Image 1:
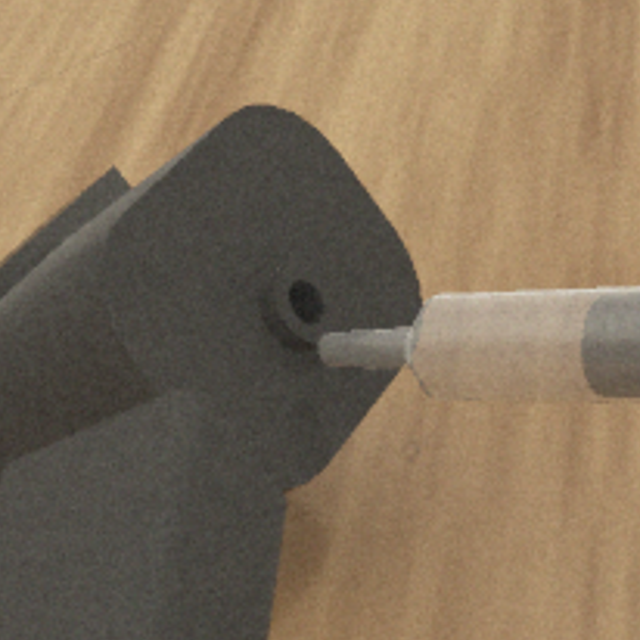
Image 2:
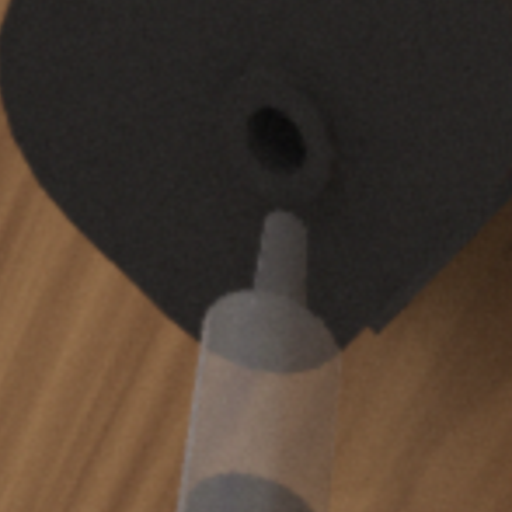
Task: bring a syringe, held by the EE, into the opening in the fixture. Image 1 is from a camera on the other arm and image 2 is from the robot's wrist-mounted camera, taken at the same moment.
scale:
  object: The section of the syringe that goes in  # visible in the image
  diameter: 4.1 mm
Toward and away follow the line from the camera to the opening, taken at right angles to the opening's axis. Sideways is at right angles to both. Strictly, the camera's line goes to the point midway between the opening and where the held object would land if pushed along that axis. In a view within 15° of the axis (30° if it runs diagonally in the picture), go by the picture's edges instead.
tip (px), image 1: (328, 349)
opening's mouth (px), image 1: (307, 302)
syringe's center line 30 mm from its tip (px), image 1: (588, 346)
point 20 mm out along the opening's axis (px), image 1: (443, 223)
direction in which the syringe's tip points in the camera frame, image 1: [-0.78, -0.11, 0.61]
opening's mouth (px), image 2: (275, 142)
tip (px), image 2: (286, 230)
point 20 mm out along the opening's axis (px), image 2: (177, 221)
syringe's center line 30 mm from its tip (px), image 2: (256, 502)
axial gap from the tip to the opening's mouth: 1.9 mm
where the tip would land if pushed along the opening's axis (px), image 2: (294, 223)
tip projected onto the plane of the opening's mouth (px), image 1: (316, 356)
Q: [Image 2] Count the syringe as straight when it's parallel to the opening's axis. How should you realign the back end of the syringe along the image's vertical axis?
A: Tilt it up
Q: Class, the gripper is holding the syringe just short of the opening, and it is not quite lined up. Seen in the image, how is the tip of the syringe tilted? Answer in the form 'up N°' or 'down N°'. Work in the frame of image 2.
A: up 19°
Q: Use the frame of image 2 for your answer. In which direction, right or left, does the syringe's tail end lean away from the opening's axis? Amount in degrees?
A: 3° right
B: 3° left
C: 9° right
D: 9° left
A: C
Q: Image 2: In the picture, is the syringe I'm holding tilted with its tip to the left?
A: Yes
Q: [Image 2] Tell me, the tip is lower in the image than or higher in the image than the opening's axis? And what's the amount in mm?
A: lower, 5.8 mm
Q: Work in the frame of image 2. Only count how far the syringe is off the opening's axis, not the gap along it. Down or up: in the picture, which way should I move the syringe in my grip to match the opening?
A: up
